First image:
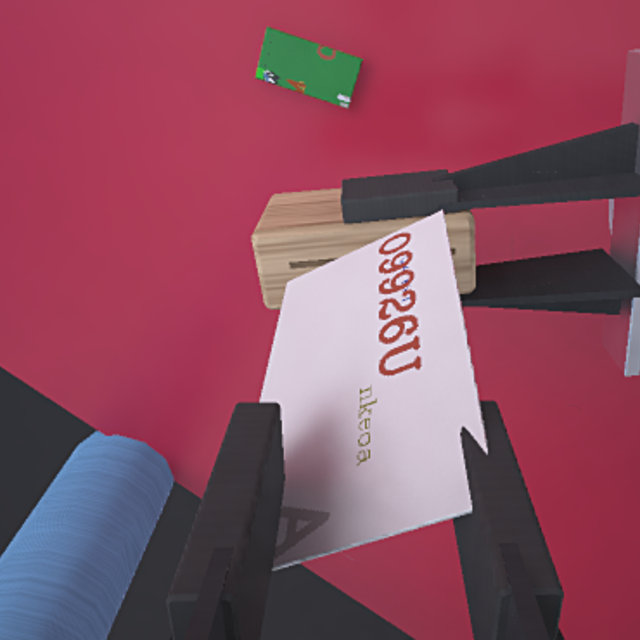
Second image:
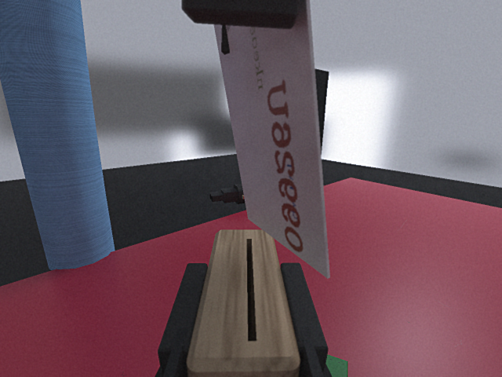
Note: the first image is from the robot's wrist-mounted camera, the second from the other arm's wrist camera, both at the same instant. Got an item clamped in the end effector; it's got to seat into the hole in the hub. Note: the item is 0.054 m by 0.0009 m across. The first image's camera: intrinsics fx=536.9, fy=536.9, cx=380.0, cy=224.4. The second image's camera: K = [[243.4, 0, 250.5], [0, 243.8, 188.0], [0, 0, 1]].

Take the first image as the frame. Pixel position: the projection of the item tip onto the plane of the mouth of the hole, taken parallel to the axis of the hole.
(362,229)
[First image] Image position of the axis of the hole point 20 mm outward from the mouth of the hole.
(372,288)
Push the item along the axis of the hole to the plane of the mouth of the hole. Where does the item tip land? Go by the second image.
(276,272)
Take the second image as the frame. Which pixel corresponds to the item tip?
(278,241)
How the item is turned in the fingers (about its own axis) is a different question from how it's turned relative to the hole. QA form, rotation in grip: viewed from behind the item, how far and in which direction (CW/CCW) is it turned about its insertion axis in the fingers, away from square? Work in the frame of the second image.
30° CCW
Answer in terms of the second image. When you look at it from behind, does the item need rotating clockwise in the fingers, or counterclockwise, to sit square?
clockwise
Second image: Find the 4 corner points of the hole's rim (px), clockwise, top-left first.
(246,238), (251,238), (256,341), (247,341)
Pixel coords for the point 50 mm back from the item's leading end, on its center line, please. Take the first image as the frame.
(355,378)
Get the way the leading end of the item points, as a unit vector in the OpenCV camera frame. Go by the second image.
[0.16, 0.94, 0.29]
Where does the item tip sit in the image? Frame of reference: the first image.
(362,248)
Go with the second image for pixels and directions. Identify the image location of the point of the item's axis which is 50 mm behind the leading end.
(259,104)
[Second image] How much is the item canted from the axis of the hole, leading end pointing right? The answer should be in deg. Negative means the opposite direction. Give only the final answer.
10
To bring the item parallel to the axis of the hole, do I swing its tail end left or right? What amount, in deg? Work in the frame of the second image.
Right, 10 deg
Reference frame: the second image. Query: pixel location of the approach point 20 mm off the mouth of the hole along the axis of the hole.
(250,230)
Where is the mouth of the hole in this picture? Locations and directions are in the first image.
(372,258)
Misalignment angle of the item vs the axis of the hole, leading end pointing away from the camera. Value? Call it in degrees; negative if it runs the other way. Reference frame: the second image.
-1
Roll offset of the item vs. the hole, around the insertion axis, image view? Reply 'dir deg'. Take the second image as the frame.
ccw 24
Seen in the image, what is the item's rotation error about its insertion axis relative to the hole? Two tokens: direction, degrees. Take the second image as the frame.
anticlockwise 24
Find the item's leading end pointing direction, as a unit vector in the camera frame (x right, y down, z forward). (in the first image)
[0.00, -0.54, 0.84]
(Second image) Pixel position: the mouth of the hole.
(250,275)
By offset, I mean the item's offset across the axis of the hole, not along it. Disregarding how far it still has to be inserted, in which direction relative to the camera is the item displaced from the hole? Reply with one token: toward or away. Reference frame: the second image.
away
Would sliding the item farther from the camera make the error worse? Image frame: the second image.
Yes
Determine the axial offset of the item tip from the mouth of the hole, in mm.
14 mm
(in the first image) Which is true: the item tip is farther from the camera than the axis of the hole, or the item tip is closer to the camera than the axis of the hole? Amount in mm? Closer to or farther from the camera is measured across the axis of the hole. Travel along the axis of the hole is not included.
Closer, 10 mm
